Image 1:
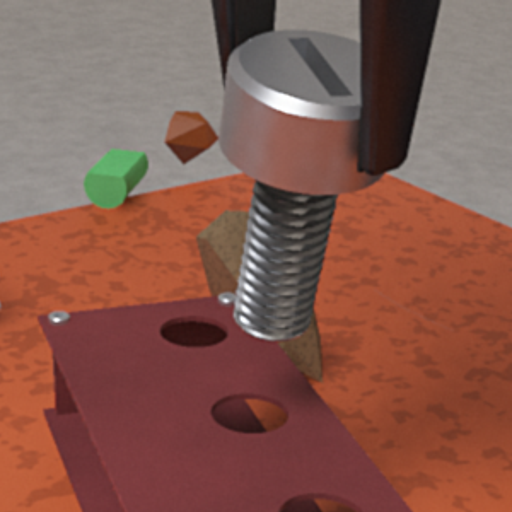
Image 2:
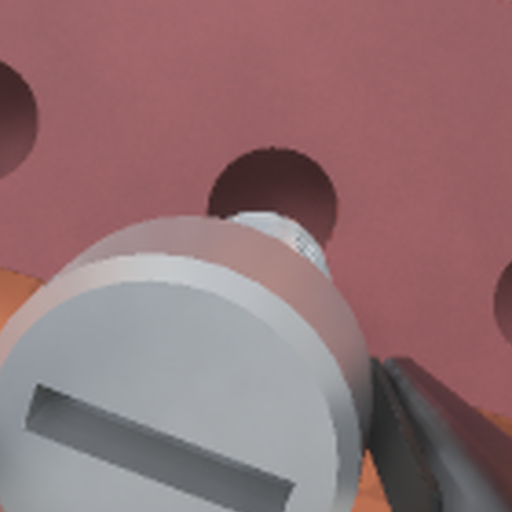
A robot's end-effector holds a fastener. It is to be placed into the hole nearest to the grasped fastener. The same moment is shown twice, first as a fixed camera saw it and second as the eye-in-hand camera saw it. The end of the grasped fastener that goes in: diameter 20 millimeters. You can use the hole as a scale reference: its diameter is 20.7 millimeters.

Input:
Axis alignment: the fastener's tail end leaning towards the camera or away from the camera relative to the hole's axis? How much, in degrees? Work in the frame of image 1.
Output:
11° towards
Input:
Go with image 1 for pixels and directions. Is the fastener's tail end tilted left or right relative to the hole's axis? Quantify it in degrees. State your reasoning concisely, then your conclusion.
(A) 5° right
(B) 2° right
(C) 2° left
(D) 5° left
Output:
Tip at (271, 318)
50 mm back along its center line: (305, 137)
If it were straight, that would be at (285, 118)
The difference has a component of 21.1 px right
At about 4.5 px/mm, that's 21.1 / 4.5 = 4.7 mm
Its tail end leans asin(4.7 / 50) = 5° that way, so its tip points left
Final answer: A
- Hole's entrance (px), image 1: (249, 412)
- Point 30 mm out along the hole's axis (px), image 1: (256, 310)
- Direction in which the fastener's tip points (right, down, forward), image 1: [-0.12, 0.71, 0.70]
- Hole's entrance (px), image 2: (272, 211)
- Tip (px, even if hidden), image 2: (261, 280)
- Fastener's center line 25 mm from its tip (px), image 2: (231, 331)
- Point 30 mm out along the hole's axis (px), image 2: (287, 267)
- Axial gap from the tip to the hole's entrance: 28.4 mm
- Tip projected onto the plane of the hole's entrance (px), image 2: (250, 225)
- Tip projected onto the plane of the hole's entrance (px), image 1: (264, 416)
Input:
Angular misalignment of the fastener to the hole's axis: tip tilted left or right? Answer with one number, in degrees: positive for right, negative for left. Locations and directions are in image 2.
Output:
11
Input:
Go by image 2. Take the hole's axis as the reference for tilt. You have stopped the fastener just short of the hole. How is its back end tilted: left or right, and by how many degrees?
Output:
Left, 11°
